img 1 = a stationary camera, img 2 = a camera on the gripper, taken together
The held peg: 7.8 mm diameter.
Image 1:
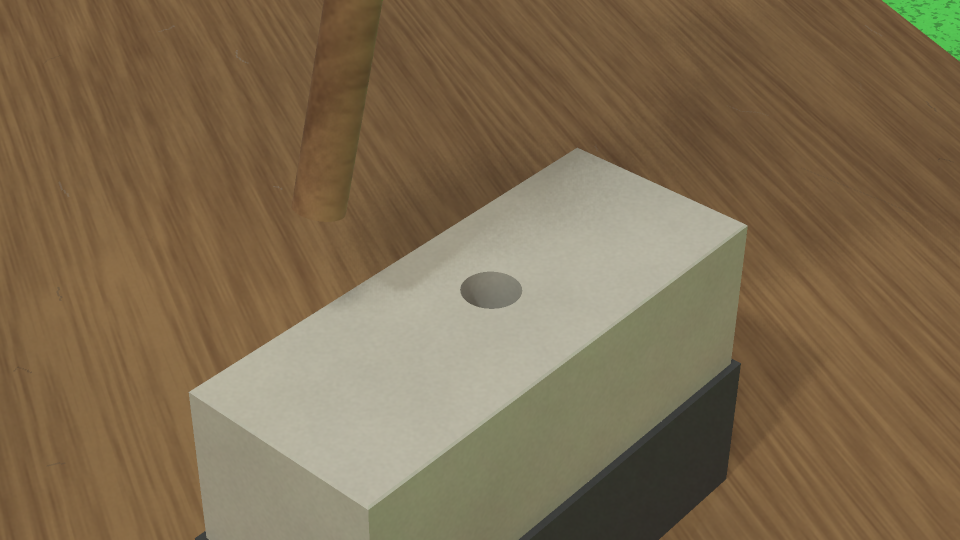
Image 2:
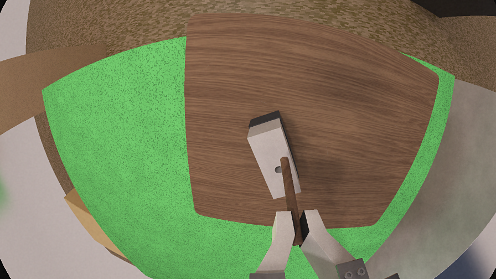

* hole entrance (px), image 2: [279, 169]
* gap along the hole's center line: 22 mm
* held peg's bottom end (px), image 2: [284, 159]
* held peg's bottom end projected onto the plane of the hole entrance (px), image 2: [282, 148]
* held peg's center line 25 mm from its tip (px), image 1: [346, 43]
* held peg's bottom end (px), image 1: [318, 209]
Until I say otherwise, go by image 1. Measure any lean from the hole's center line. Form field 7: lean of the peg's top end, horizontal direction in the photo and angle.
Right, 11°
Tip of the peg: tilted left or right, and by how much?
Left by 11°
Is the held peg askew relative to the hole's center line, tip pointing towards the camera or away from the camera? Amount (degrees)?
towards, 11 degrees
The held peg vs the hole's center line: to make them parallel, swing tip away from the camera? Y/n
yes
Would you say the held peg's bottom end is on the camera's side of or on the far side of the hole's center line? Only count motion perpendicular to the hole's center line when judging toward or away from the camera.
camera's side
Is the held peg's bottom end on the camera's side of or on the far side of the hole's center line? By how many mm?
camera's side, 10 mm
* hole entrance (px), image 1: [491, 289]
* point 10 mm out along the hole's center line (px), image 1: [492, 237]
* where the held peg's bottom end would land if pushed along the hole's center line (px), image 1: [325, 332]
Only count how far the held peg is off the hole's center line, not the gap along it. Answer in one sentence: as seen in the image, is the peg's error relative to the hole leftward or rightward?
Its error is leftward.
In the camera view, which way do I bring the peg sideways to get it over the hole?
To the right
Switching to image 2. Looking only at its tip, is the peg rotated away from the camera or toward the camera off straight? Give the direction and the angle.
Toward the camera, 15°
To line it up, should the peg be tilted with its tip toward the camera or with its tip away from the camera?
Tilt it 15° with its tip away from the camera.
